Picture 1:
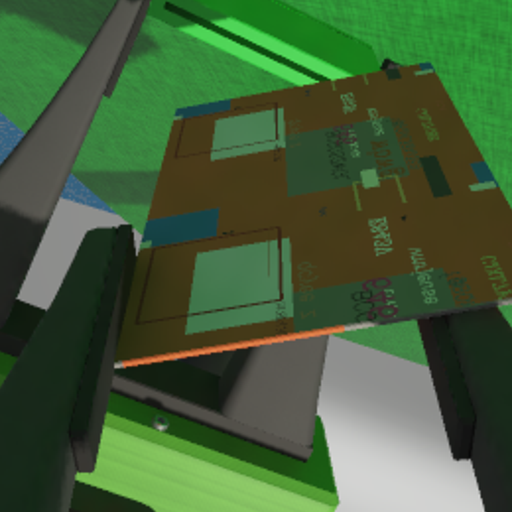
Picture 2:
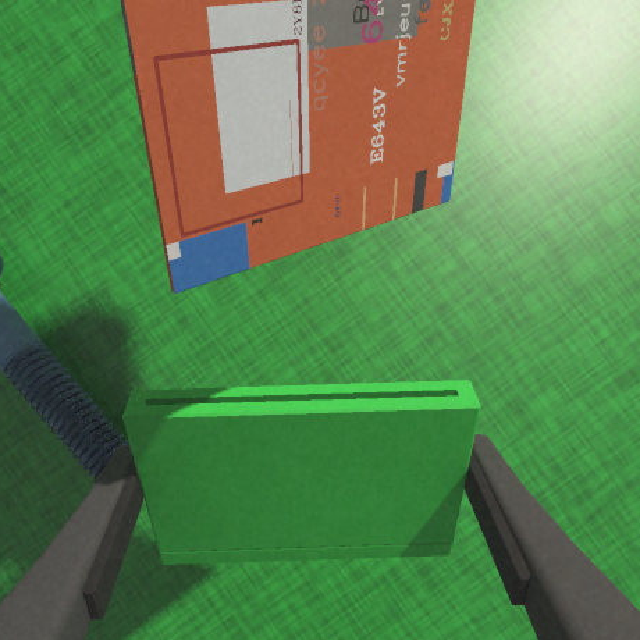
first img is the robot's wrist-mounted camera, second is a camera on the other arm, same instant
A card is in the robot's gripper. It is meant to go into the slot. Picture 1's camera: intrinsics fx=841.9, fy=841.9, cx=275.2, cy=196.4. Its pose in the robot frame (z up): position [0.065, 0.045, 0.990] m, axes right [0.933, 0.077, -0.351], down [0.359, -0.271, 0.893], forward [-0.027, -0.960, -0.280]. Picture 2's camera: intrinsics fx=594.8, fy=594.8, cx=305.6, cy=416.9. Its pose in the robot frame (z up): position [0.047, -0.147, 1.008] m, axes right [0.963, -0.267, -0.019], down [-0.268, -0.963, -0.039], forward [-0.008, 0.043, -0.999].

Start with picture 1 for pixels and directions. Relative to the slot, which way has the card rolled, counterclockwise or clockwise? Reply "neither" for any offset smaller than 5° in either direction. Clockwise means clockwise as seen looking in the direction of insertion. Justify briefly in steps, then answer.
Across its tip, its midline runs from x=183, y=109 to x=423, y=64
Matched to the slot, that would run from x=190, y=34 to x=407, y=136
So it's rolled about 37° counterclockwise
Answer: counterclockwise
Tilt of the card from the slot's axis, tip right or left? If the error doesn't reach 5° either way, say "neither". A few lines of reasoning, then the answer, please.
Tip at x=302, y=87
50 mm back along its center line: x=313, y=194
If it were straight, that would be at x=313, y=194
The difference has a component of 0.0 px right
At about 6.37 px/mm, that's 0.0 / 6.37 = 0.0 mm
Its tail end leans asin(0.0 / 50) = 0° that way
Answer: neither
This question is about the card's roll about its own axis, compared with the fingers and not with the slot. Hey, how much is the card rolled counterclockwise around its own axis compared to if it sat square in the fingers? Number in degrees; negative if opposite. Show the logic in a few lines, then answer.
Across its tip, its midline runs from x=183, y=109 to x=423, y=64
Square in the fingers, that would run from x=180, y=90 to x=424, y=84
So it's rolled about 10° counterclockwise
Answer: 10
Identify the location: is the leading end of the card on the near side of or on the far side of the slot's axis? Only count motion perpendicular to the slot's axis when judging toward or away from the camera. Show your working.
Picture 1: tip at x=302, y=87, slot at x=271, y=55
Picture 2: tip at x=329, y=240, slot at x=301, y=397
Let g be the gap along the axis, d the offset away from picture 1's camera, and s the offset to the right in picture 1
s ≈ 6.4 mm
In picture 1 it looks 6.7 mm out along the axis: 0.3 g + 0.95 d - 0.05 s = 6.7
In picture 2 it looks 23.8 mm out along the axis: 0.8 g - 0.52 d + 0.3 s = 23.8
Solving: g = 26.7 mm, d = -1.0 mm
Answer: near side
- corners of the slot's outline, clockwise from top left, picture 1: x=168, y=2, x=371, y=98, x=368, y=105, x=165, y=9
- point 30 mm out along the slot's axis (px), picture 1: x=271, y=99
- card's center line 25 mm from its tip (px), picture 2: x=330, y=49
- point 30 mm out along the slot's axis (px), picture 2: x=296, y=229
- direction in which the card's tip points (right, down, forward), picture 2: [0.02, 0.78, 0.62]
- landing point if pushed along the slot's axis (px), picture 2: x=329, y=383
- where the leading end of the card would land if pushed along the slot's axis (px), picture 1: x=297, y=49
